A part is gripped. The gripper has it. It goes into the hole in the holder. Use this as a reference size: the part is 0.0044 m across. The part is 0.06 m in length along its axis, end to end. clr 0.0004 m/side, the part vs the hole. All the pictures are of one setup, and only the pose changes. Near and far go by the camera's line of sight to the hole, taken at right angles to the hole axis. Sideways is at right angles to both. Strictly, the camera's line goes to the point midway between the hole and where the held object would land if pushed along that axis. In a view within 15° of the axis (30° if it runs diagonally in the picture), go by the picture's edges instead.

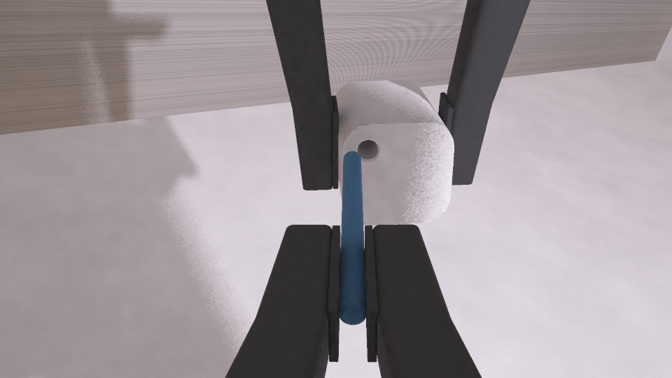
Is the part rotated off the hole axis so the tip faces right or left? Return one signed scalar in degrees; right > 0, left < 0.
5

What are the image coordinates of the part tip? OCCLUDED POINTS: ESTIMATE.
(352, 158)

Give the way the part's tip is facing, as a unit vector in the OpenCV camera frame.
[0.02, -0.45, 0.89]

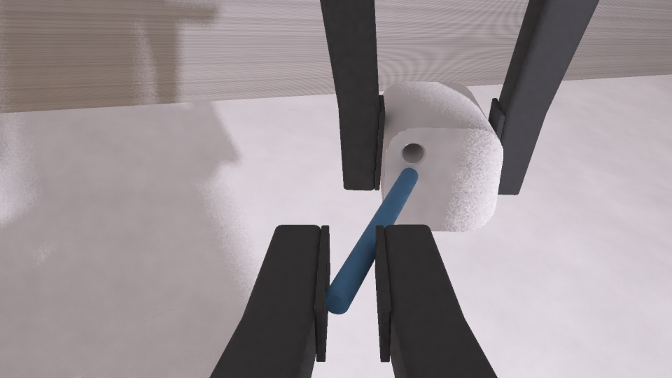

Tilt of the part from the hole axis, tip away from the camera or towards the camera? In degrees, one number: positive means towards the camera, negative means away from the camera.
-9

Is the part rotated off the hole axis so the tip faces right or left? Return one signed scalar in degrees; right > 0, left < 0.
14

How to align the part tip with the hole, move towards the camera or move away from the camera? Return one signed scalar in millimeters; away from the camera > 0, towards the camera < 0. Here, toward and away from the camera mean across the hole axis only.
-5.1

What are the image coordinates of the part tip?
(409, 175)

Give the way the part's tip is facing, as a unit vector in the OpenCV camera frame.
[0.30, -0.35, 0.89]

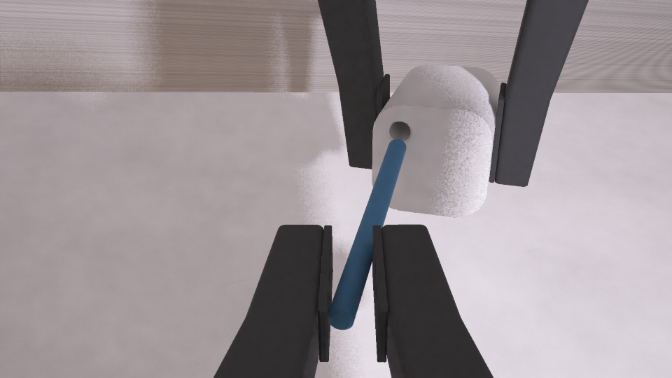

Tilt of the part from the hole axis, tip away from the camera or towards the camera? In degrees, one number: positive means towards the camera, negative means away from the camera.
4

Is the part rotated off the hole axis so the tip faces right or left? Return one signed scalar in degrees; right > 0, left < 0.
-5

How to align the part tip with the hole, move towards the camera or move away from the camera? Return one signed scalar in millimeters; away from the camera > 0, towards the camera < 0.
-2.5

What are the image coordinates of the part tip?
(397, 146)

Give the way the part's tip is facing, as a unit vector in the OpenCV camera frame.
[0.24, -0.52, 0.82]
